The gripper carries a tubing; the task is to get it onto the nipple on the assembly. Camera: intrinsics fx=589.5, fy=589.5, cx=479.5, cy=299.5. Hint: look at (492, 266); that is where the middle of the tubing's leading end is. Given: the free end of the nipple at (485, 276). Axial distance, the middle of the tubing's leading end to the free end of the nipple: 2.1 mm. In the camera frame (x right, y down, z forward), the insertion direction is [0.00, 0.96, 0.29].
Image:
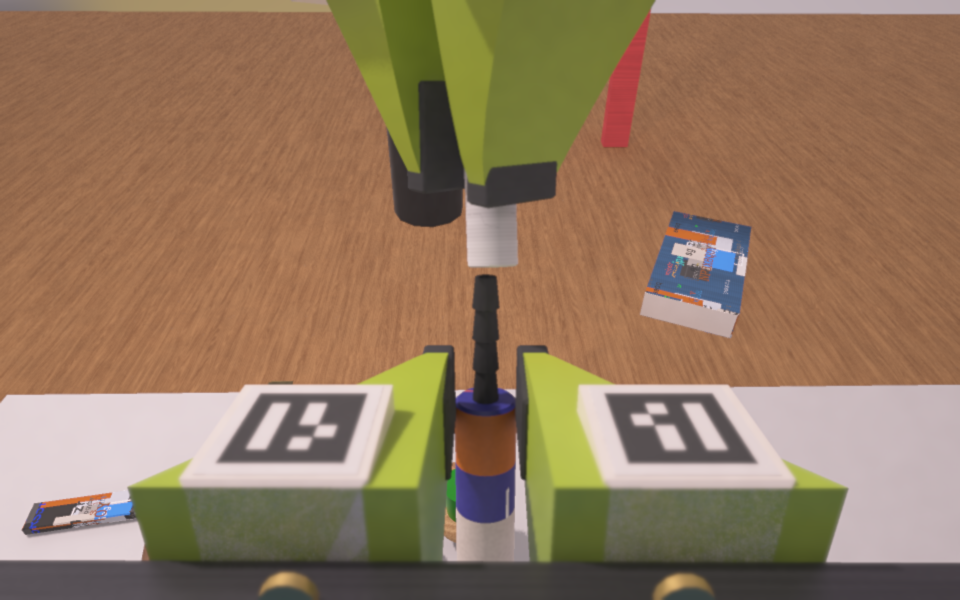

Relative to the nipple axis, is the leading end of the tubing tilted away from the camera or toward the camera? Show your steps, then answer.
If it were straight, the tubing would be seen about 76° from end-on
It's seen about 88° from end-on
Its back end leans 88 - 76 = 12° away from the camera, so its leading end points toward the camera
Answer: Toward
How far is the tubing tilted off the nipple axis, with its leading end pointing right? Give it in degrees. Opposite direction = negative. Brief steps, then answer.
Leading end at (492, 266)
10 mm back along its center line: (490, 204)
If it were straight, that would be at (493, 205)
The difference has a component of 2.3 px left
At about 6.24 px/mm, that's 2.3 / 6.24 = 0.4 mm
Its back end leans asin(0.4 / 10) = 2° that way, so its leading end points right
Answer: 2
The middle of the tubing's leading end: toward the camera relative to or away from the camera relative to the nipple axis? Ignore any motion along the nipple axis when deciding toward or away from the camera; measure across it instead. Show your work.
Leading end at (492, 266), nipple at (485, 276)
Gap along the axis ≈ 2.1 mm
Pushed straight on, it lands at (492, 278)
Its miss has a component of 1.9 px toward the camera
Scale that way ≈ 1.54 px/mm
Offset = 1.9 / 1.54 = 1.2 mm
Answer: Toward
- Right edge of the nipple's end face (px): (496, 276)
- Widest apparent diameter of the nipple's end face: 22 px
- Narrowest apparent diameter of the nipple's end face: 6 px
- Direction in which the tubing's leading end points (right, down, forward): [0.03, 0.99, 0.10]
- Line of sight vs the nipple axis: 75°
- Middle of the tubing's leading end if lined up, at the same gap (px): (485, 264)
